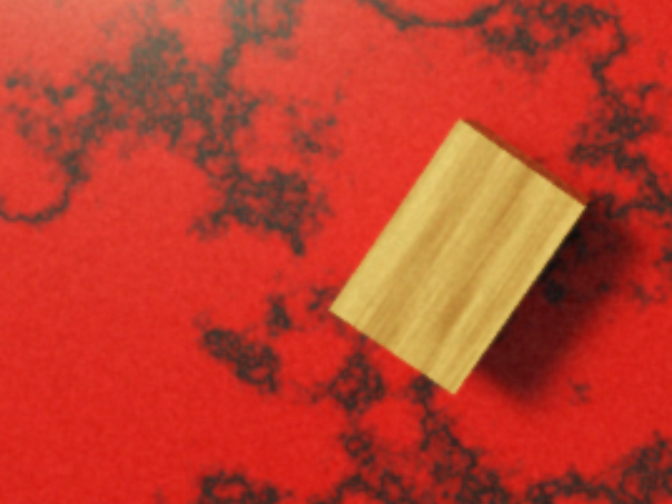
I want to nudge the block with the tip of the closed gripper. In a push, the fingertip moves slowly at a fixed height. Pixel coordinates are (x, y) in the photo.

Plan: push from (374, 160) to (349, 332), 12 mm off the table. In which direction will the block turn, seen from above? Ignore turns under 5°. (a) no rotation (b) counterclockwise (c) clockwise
b
